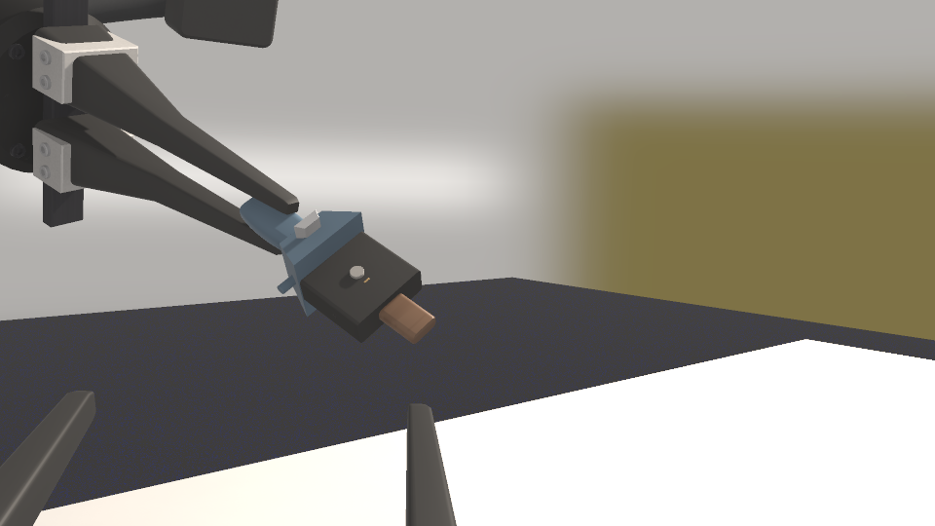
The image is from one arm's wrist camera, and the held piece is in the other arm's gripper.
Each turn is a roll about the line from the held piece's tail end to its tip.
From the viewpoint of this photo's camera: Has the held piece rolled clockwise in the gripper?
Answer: No

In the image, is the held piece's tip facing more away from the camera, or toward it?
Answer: Toward

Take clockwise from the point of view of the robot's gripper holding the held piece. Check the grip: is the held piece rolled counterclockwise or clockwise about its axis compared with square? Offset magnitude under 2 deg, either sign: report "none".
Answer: Clockwise

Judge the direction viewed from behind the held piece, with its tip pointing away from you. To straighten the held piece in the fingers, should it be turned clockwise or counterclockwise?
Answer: Counterclockwise
